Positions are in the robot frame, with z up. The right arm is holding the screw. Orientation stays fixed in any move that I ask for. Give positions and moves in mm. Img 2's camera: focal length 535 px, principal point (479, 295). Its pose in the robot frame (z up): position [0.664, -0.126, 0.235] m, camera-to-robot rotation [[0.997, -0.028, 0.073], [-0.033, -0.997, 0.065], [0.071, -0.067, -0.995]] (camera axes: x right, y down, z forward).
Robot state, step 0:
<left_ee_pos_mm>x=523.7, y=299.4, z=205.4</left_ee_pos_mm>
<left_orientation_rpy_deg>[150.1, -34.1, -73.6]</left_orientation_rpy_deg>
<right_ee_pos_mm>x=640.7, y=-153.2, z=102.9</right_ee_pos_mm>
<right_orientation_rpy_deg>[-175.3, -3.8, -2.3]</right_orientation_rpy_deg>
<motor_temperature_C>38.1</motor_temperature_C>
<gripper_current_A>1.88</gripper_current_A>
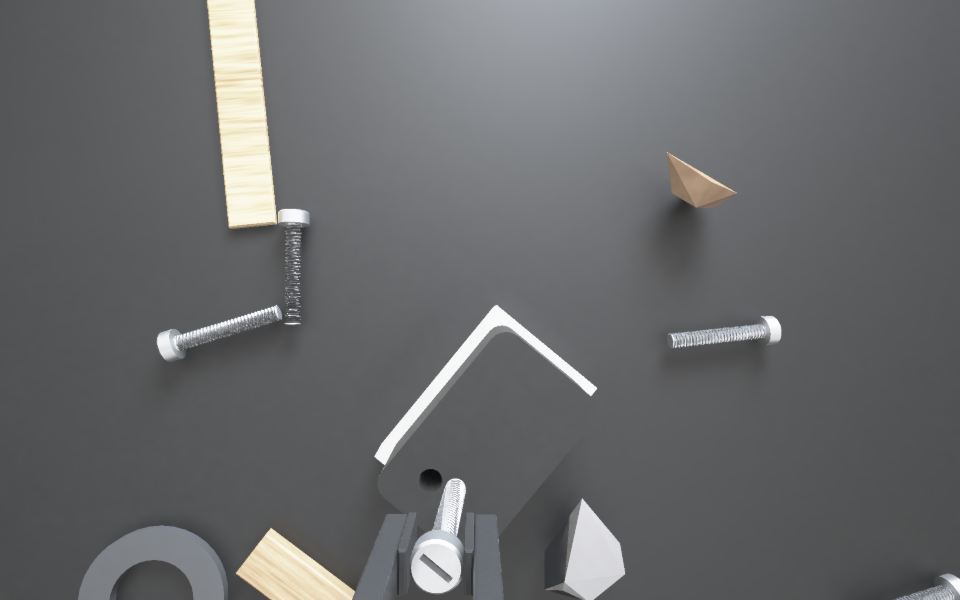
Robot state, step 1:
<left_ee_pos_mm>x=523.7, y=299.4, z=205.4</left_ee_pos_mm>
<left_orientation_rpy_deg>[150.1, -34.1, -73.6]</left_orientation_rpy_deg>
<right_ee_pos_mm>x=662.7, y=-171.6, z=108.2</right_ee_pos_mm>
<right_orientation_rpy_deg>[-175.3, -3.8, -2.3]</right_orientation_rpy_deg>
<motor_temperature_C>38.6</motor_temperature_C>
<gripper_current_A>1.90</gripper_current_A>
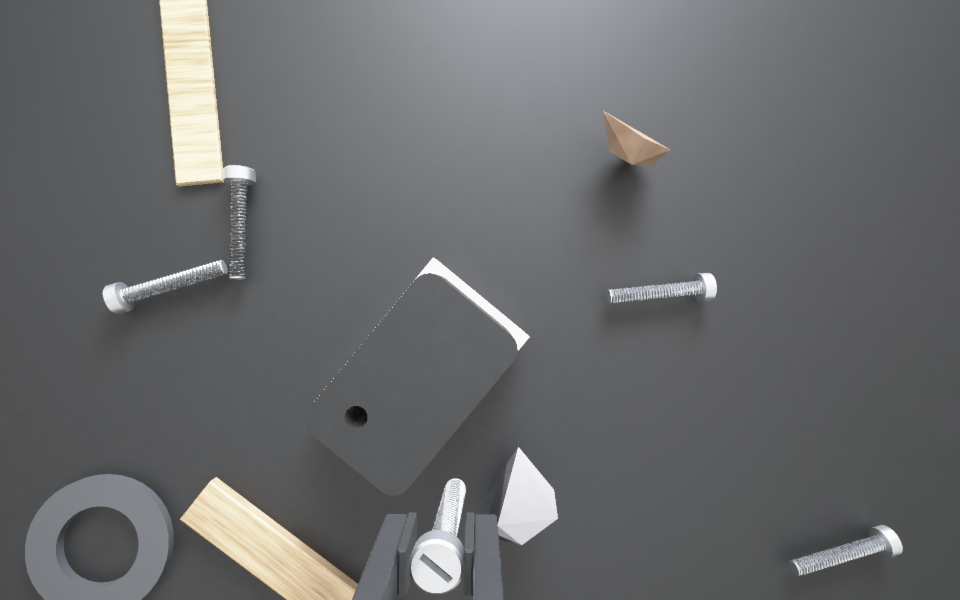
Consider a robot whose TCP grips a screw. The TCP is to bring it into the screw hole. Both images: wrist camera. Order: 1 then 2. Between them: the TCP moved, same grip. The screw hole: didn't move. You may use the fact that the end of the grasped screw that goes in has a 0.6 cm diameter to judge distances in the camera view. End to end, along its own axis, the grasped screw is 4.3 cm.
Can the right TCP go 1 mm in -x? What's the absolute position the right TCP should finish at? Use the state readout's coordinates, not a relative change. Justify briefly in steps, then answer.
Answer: Now at x=662.7, y=-171.6, z=108.2
Move by x=-1.0, y=0.0, z=0.0
x: 662.7 - 1.0 = 661.7
y: -171.6 + 0.0 = -171.6
z: 108.2 + 0.0 = 108.2
Final answer: x=661.7, y=-171.6, z=108.2
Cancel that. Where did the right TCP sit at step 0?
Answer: x=640.7, y=-153.2, z=102.9
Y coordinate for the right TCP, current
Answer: -171.6
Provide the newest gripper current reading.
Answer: 1.90 A
